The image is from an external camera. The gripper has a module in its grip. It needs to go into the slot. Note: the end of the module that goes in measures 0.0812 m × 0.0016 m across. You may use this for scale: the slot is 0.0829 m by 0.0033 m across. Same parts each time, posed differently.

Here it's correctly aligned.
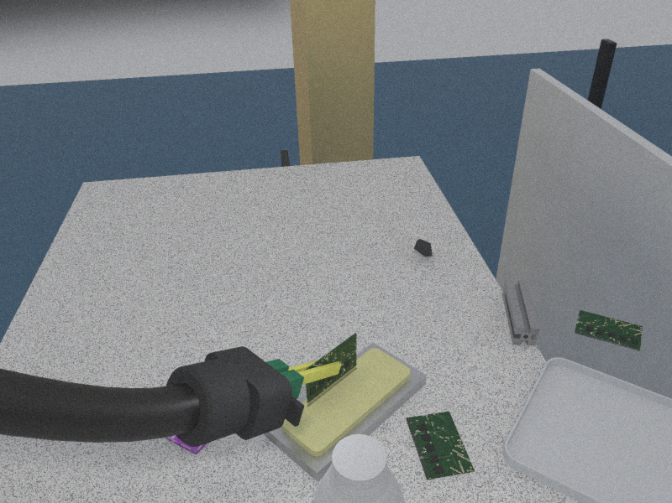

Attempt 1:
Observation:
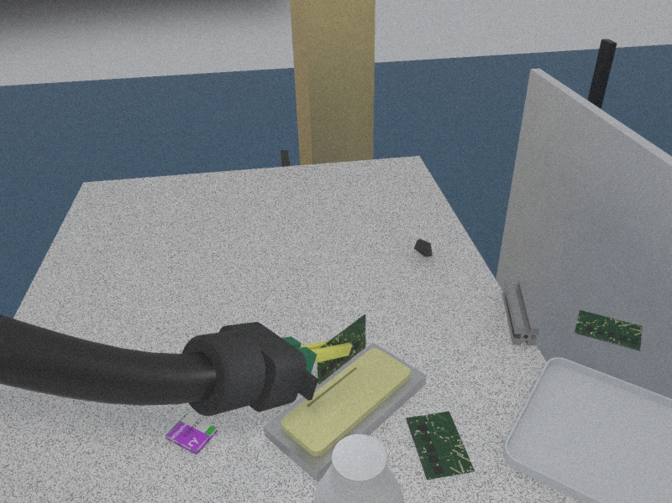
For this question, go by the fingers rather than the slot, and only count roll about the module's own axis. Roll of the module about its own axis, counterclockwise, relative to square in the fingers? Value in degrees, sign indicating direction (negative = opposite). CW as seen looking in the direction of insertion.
1
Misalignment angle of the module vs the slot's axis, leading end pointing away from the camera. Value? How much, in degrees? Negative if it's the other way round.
0
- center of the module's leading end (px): (342, 365)
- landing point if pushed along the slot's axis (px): (343, 378)
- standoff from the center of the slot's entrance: 22.0 mm

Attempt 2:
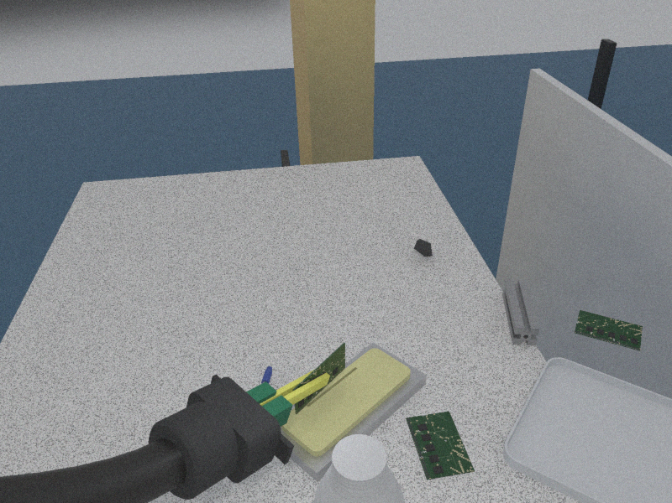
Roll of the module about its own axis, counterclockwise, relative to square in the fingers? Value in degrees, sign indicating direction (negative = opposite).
0
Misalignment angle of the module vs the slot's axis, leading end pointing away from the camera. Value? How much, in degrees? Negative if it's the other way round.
12
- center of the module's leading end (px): (321, 390)
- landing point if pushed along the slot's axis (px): (321, 395)
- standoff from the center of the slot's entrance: 8.2 mm
